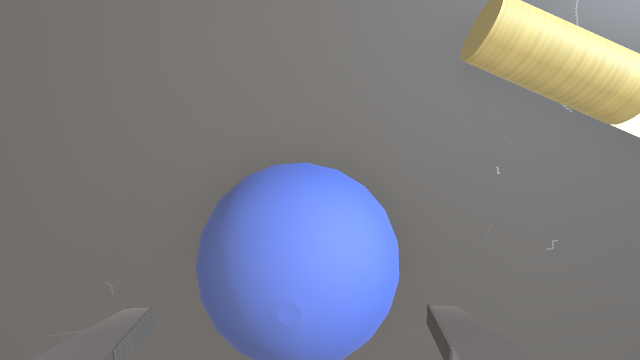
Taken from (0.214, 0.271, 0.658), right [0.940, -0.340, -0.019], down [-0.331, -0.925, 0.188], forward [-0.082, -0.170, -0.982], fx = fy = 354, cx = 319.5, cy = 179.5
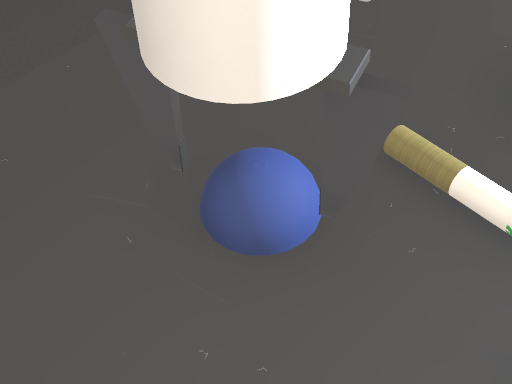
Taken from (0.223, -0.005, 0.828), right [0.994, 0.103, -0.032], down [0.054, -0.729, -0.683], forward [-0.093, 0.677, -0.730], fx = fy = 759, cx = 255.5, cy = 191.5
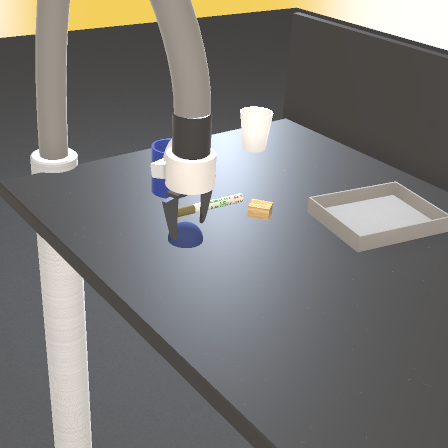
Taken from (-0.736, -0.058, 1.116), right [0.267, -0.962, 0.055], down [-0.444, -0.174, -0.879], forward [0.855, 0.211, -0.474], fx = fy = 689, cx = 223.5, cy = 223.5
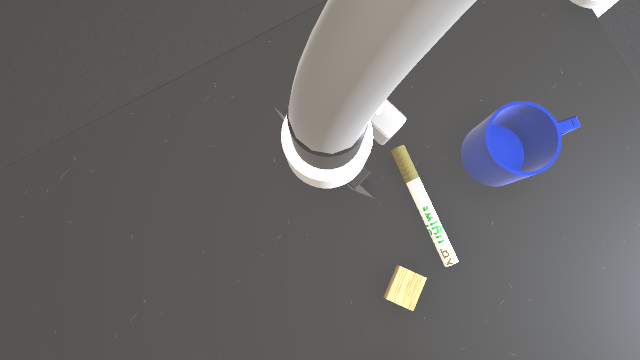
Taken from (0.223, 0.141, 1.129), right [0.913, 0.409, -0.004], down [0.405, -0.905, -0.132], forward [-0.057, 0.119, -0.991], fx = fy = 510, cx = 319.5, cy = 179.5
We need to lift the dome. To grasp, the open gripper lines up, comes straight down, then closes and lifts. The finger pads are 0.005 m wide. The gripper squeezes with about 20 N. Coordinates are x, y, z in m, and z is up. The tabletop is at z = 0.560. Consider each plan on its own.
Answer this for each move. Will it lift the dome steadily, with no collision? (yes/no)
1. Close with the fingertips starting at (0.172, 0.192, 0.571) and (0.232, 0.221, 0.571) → no
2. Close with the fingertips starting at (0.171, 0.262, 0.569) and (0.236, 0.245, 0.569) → no
